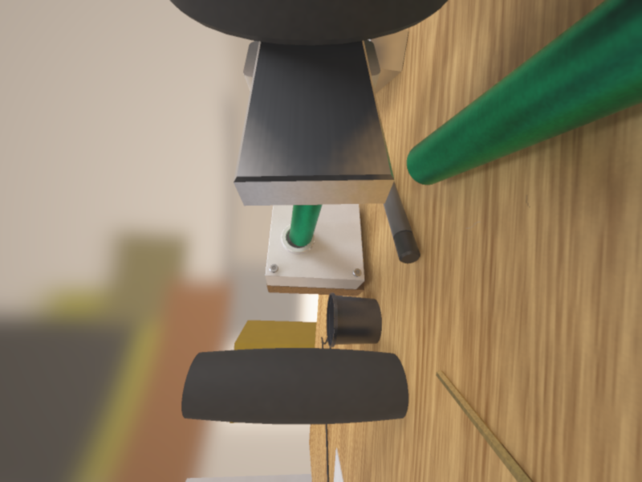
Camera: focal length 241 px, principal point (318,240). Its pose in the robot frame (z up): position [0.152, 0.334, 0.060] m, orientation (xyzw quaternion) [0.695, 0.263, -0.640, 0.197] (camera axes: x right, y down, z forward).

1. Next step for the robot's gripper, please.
Tilt the held rod's rear end 2° left and 2° to the near side, pivoting on its leading end. Shift the held rod 2.0 mm left and 0.9 mm to the near side. Then slide it straight in.
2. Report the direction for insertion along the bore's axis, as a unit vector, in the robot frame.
[-0.44, -0.90, 0.00]
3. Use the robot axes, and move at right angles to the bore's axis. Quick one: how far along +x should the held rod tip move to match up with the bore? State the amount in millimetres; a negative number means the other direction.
0.7
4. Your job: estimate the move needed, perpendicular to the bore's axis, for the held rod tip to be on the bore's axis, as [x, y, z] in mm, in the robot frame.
[0.7, -0.4, 2.0]
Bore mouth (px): (298,237)
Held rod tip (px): (300,235)
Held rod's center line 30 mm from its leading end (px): (305,213)
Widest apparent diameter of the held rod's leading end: 23 px
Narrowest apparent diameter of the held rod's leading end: 20 px
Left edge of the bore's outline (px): (286,235)
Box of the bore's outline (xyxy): [286, 226, 309, 247]
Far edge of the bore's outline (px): (299,226)
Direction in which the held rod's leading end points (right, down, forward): [-0.17, 0.46, 0.87]
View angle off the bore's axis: 27°
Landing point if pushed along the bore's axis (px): (300,236)
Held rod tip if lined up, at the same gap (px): (298,236)
